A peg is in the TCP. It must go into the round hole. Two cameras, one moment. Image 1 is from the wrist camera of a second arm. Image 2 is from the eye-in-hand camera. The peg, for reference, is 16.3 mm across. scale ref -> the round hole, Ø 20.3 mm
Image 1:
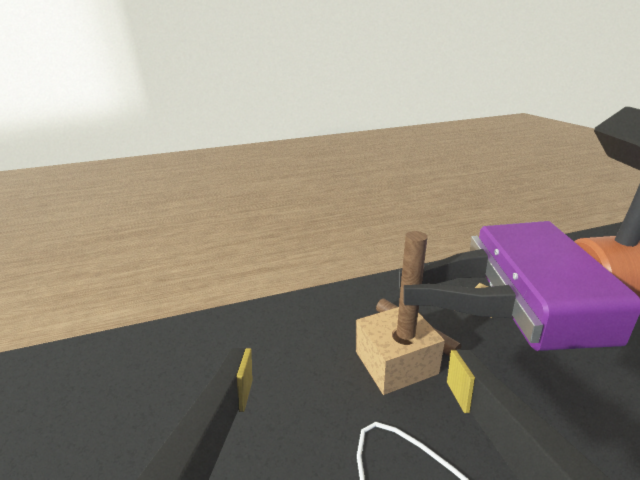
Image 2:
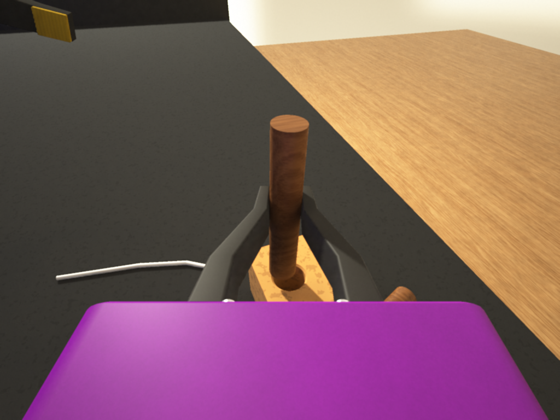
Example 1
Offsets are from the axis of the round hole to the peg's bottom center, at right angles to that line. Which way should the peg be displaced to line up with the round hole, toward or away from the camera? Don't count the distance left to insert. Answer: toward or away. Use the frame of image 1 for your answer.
away

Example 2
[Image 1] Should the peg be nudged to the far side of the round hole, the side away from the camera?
Yes

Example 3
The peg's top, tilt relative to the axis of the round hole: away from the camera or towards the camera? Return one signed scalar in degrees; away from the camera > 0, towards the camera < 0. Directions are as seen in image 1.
+2

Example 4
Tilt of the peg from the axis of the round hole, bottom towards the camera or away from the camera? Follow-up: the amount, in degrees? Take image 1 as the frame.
Towards, 2 degrees
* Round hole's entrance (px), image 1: [404, 335]
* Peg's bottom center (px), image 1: [406, 333]
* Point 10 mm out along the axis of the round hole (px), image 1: [405, 327]
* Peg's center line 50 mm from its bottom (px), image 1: [411, 285]
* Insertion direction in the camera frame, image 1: [0.04, 0.87, 0.49]
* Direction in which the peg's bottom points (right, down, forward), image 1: [0.03, 0.89, 0.46]
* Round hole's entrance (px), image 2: [289, 276]
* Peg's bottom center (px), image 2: [282, 269]
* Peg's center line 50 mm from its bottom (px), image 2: [285, 206]
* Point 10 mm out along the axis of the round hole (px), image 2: [289, 265]
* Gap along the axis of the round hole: 0.0070 m
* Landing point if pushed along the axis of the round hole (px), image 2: [282, 276]
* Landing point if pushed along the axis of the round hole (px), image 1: [405, 339]

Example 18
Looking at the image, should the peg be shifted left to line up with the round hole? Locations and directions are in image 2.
No

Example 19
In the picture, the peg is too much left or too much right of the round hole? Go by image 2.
Too much left
